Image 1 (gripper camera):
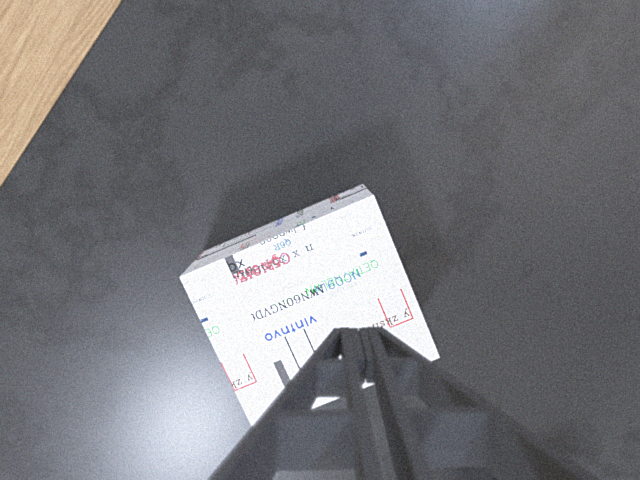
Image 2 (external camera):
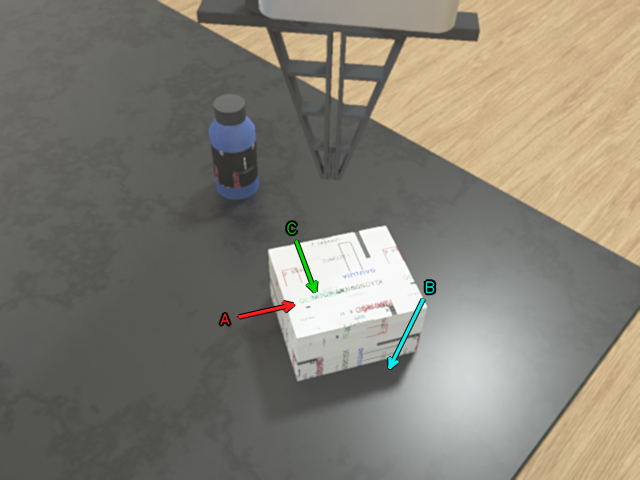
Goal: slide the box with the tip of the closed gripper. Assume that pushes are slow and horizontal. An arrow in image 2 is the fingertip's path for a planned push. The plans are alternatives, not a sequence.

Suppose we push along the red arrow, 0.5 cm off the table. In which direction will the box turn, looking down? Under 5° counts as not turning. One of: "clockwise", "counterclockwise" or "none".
clockwise

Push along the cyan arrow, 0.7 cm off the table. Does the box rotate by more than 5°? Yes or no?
Yes
